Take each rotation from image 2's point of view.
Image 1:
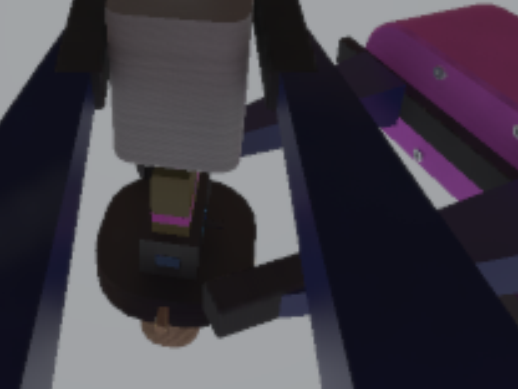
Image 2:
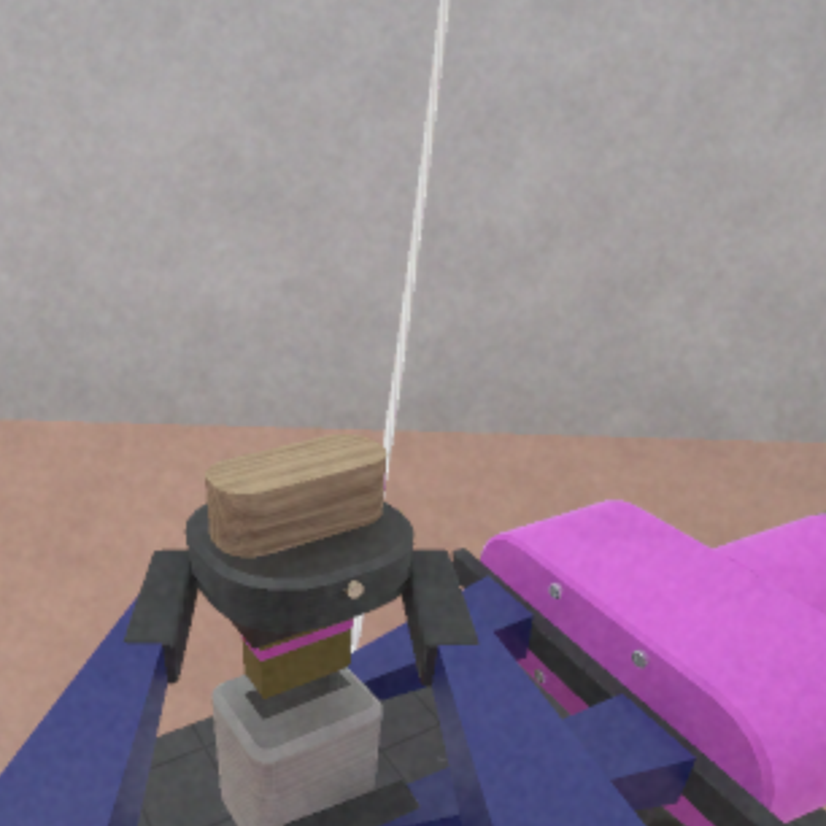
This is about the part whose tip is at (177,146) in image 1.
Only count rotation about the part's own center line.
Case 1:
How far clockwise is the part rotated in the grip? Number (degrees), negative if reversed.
-30
